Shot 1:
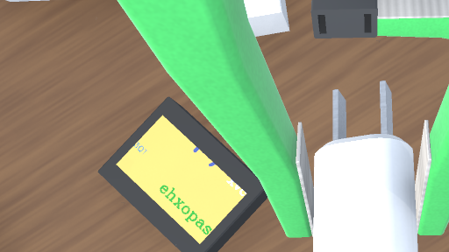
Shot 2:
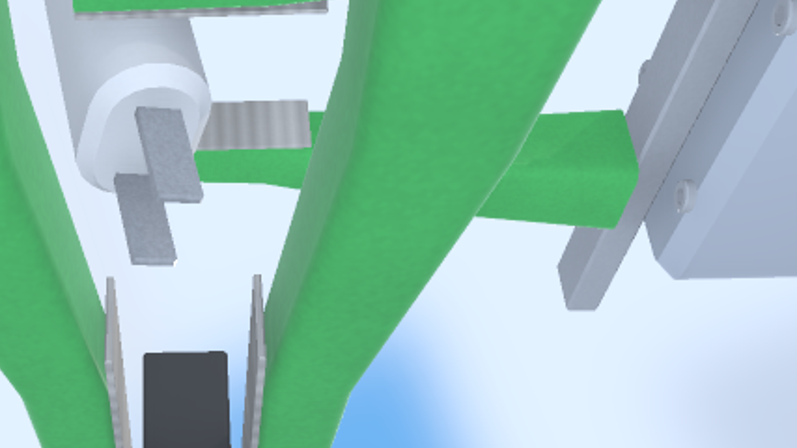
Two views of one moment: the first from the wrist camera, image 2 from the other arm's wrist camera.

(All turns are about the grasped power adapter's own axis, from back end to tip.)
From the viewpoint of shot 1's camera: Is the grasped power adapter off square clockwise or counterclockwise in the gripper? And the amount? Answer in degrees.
counterclockwise, 17.0 degrees
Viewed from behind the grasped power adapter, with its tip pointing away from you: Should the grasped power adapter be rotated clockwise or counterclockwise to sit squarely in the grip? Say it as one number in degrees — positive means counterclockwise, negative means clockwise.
-17.0
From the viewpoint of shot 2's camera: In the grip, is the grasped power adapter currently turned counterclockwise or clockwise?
clockwise
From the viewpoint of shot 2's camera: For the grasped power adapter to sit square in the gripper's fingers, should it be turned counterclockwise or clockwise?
counterclockwise
